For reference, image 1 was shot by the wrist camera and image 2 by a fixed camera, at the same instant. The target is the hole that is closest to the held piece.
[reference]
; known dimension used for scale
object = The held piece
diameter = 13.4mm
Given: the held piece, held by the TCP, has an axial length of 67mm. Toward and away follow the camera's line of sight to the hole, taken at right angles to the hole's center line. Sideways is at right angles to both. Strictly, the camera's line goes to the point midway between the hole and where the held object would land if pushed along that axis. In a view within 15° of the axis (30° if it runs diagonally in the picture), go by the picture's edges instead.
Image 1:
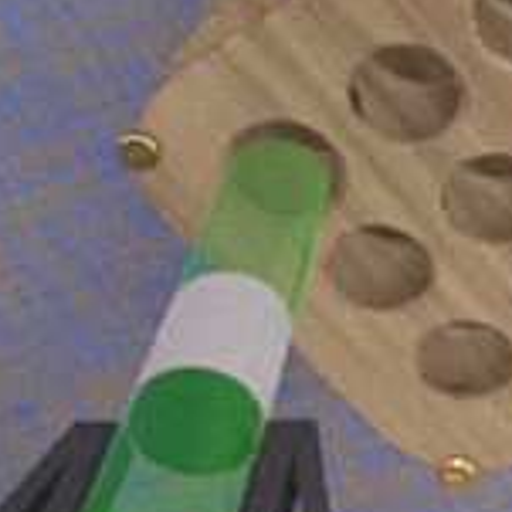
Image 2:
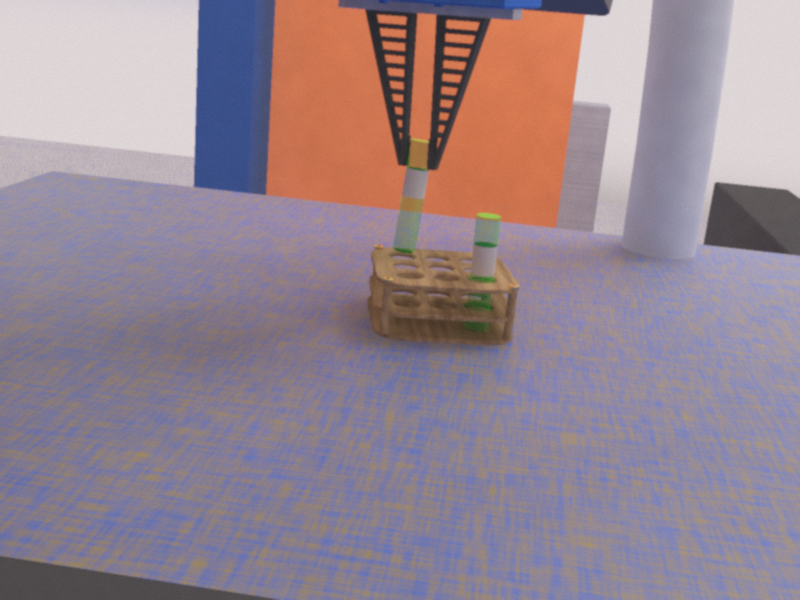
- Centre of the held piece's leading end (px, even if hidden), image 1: (279, 178)
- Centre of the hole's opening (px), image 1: (284, 174)
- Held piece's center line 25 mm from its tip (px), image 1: (243, 282)
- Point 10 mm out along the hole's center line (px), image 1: (268, 216)
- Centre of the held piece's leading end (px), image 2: (403, 250)
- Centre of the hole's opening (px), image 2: (402, 255)
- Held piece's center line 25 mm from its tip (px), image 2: (410, 210)
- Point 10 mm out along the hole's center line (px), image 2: (403, 239)
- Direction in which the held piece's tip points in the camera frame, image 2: [-0.17, 0.96, 0.24]
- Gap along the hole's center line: 3 mm
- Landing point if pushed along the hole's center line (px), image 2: (403, 255)
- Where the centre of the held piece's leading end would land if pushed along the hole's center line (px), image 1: (283, 167)
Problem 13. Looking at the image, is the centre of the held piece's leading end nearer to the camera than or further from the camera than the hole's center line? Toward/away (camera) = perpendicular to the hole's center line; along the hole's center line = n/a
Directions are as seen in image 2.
Further
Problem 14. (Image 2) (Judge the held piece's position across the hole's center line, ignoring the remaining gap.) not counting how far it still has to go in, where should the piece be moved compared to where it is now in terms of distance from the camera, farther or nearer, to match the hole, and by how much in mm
nearer, 1 mm
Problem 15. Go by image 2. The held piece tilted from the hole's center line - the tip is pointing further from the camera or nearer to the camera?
Nearer
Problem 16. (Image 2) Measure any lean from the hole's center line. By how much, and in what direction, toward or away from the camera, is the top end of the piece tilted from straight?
2.9° away from the camera
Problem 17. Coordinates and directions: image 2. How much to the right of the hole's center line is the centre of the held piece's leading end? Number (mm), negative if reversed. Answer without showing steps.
1
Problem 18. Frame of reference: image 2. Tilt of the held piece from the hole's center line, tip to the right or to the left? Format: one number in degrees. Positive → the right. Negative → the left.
-4.5
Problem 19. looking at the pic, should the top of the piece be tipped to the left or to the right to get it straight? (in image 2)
left
